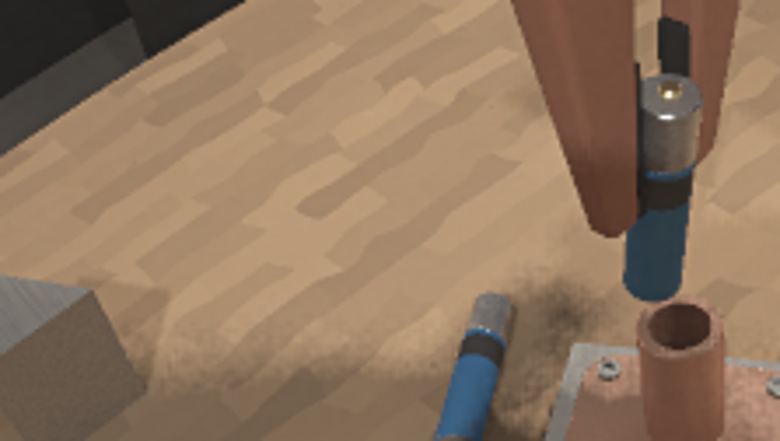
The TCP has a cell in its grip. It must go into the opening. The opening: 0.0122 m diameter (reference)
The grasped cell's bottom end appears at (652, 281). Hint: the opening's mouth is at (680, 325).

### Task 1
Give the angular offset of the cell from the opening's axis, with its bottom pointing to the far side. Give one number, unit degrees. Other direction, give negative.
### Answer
5
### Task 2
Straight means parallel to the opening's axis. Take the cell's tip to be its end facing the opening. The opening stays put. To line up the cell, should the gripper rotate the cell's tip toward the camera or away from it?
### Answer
Rotate the tip 5° toward the camera.
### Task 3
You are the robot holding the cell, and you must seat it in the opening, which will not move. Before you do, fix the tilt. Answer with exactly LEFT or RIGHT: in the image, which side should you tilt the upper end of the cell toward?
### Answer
LEFT
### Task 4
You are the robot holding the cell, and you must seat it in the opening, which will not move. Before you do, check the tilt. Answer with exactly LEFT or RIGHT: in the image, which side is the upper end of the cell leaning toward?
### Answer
RIGHT
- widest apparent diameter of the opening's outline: 65 px
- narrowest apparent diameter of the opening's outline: 47 px
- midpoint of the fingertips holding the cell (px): (654, 190)
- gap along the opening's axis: 12.9 mm
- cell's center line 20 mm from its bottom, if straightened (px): (645, 196)
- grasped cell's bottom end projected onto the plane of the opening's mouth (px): (656, 331)
